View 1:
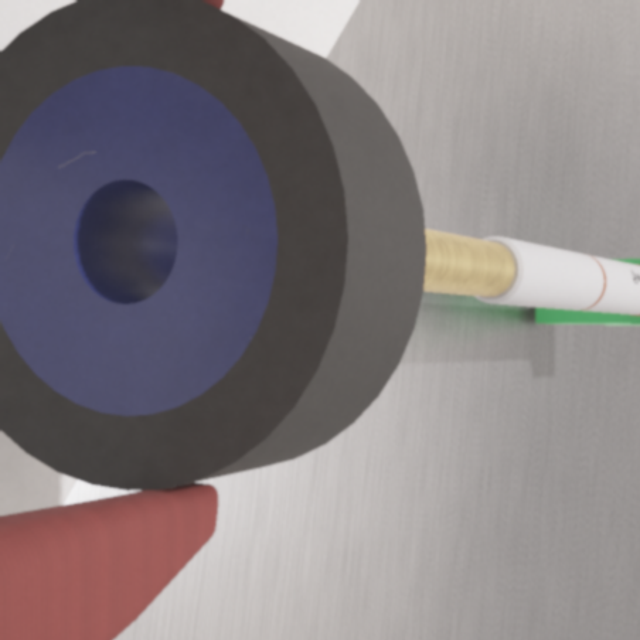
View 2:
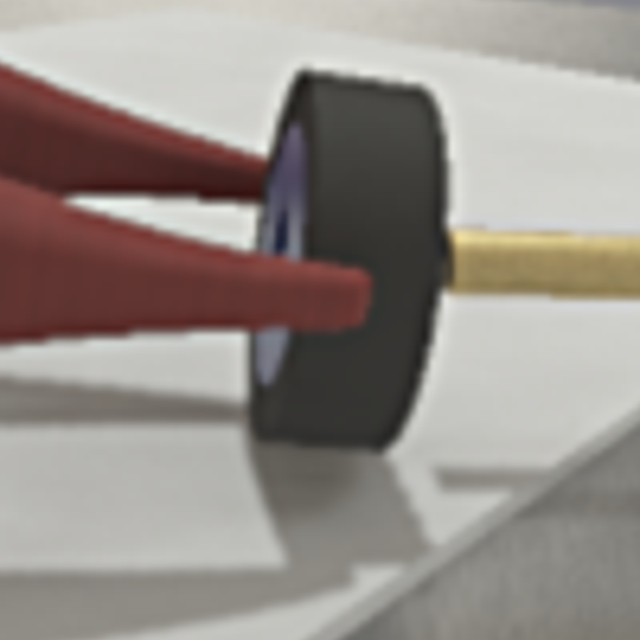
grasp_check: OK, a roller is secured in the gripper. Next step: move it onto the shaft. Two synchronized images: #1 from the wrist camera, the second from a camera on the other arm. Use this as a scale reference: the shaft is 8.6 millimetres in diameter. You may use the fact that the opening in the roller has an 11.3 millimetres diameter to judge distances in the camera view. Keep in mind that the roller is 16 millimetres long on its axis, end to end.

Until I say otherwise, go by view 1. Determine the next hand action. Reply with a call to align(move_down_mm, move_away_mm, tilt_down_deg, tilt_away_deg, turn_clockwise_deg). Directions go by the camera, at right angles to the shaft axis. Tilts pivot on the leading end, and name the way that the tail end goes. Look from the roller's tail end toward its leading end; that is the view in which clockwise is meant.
align(-2.1, -0.2, 0, 5, 0)
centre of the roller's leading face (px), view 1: [233, 253]
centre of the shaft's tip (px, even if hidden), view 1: [270, 238]
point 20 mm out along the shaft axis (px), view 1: [123, 217]
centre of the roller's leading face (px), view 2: [404, 268]
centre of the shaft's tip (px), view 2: [443, 261]
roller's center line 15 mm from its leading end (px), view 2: [283, 255]
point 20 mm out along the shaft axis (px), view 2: [281, 256]
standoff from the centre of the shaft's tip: 5.2 mm
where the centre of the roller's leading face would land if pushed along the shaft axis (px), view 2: [446, 270]
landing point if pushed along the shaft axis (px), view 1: [266, 257]
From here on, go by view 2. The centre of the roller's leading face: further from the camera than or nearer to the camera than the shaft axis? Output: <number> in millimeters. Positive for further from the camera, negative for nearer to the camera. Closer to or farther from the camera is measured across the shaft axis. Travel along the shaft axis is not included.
-1.9
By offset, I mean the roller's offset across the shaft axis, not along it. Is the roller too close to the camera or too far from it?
Too close
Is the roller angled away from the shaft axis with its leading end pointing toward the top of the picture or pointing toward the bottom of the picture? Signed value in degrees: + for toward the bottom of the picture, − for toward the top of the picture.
5
